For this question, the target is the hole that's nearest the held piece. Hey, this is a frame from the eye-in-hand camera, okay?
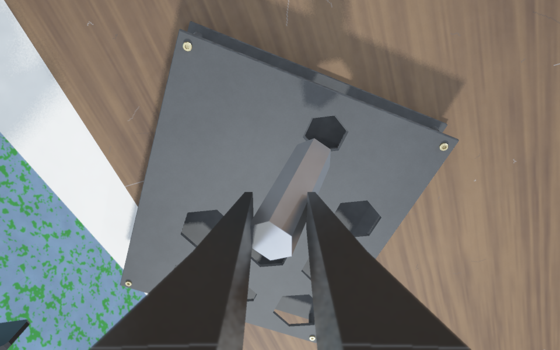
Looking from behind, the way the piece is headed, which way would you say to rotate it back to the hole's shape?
Clockwise.
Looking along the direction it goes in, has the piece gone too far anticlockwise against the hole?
Yes
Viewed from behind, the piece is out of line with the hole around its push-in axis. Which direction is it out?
Counterclockwise
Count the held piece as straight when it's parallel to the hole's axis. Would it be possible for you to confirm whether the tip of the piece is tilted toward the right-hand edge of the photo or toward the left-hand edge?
It is tilted toward the right-hand edge.
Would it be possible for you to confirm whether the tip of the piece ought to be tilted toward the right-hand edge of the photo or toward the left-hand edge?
It ought to be tilted toward the left-hand edge.
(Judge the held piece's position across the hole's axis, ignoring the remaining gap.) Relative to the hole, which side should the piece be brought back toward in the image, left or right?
Right
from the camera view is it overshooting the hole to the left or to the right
to the left
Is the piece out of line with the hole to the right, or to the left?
left
